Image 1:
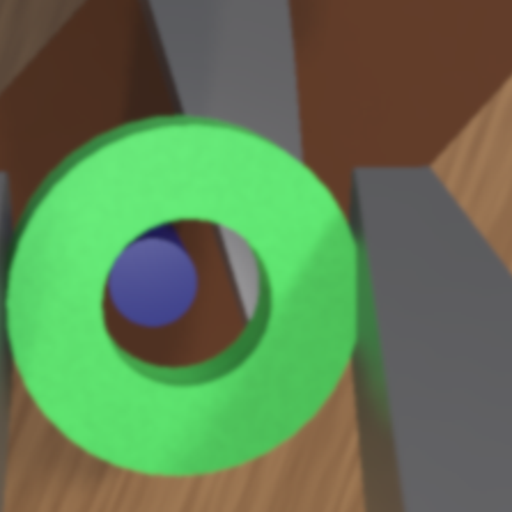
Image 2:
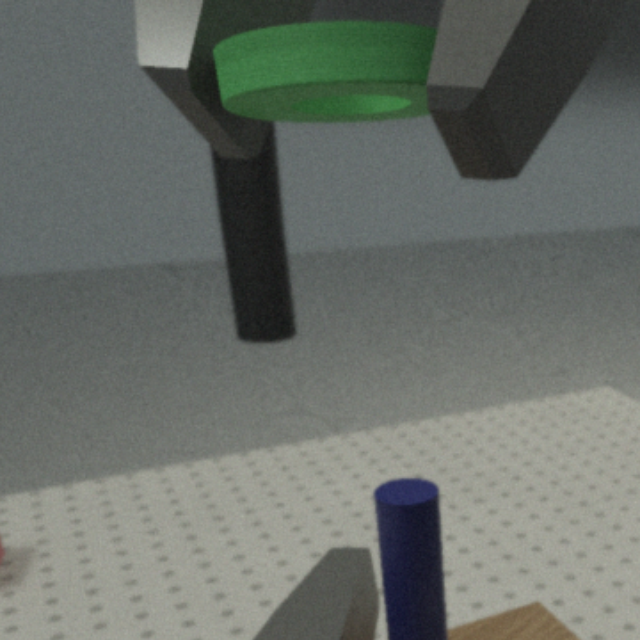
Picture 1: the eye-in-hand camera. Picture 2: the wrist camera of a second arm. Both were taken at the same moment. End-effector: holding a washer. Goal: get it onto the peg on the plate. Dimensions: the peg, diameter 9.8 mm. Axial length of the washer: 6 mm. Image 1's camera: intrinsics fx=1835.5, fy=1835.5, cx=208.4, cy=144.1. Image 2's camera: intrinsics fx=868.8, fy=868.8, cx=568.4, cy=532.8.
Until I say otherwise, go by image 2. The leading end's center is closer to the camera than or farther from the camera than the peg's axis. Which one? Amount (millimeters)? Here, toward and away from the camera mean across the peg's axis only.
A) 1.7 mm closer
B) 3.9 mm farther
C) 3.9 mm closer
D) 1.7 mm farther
C
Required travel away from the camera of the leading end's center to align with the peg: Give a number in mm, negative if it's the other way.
+3.9
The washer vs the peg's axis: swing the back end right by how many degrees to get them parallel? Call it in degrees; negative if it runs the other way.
+2.5
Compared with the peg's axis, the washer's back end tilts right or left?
Left
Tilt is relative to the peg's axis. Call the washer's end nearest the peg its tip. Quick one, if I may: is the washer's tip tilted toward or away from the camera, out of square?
Toward
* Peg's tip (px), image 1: [153, 282]
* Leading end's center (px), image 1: [176, 287]
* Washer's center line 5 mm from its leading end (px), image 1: [186, 301]
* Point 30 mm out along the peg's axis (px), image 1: [160, 313]
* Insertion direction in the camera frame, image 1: [-0.05, -0.02, 1.00]
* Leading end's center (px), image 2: [351, 105]
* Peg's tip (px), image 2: [406, 491]
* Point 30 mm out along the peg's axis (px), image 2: [390, 291]
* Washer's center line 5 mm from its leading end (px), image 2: [345, 58]
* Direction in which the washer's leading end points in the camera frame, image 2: [0.06, 0.95, 0.32]
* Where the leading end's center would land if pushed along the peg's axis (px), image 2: [387, 503]
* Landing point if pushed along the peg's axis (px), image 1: [159, 239]
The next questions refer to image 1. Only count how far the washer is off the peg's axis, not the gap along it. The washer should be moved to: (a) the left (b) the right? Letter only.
a
